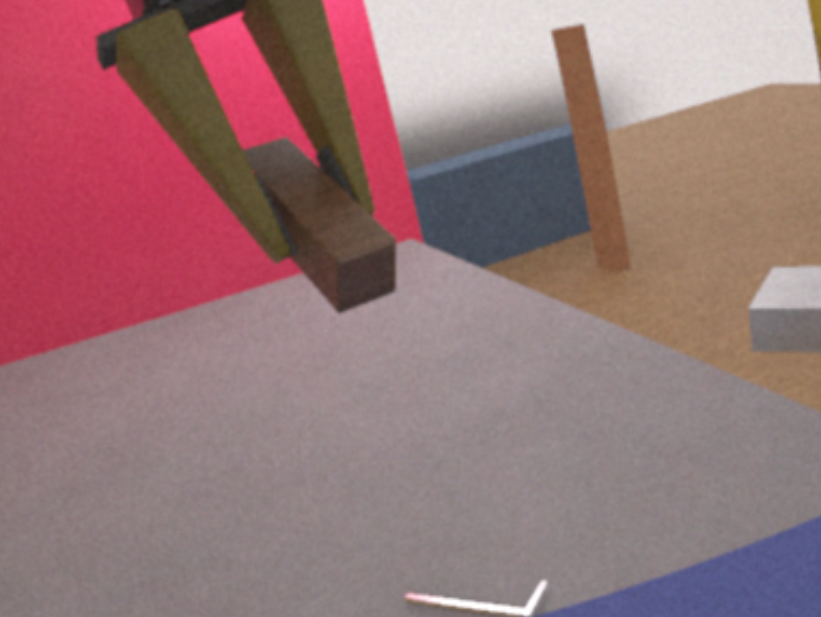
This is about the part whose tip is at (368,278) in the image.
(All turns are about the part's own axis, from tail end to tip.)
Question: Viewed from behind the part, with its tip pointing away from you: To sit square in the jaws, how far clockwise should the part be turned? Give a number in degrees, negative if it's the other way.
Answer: +9.5
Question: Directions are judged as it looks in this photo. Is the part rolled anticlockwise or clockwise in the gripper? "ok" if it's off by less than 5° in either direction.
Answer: Clockwise
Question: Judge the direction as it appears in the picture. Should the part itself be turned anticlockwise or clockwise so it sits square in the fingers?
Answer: Anticlockwise
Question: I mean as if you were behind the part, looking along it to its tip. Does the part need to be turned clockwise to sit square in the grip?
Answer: Yes
